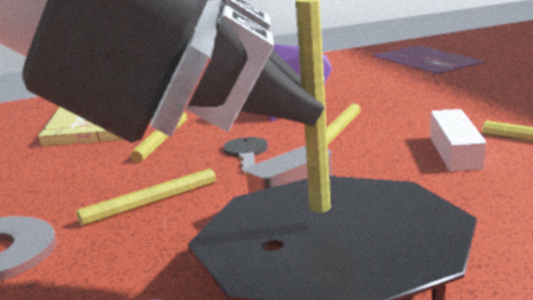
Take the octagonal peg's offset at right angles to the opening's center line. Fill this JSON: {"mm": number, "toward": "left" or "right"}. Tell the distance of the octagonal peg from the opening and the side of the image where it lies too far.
{"mm": 19.3, "toward": "right"}
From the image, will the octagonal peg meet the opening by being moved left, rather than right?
Yes
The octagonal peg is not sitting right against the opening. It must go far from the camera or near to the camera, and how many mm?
Near to the camera, by 13.7 mm.
